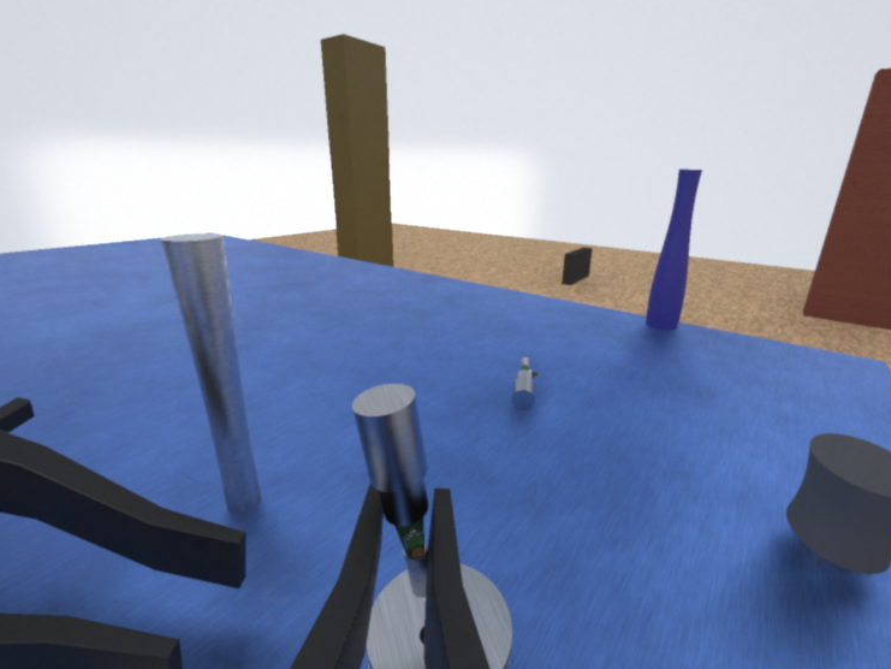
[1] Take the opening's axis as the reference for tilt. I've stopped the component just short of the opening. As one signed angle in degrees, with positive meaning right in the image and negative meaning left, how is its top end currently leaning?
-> -8°
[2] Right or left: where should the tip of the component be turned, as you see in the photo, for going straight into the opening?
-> left
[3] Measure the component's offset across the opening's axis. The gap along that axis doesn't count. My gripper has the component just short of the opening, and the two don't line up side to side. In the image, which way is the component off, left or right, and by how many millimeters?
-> Left, 2.0 mm
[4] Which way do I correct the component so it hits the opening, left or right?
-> right
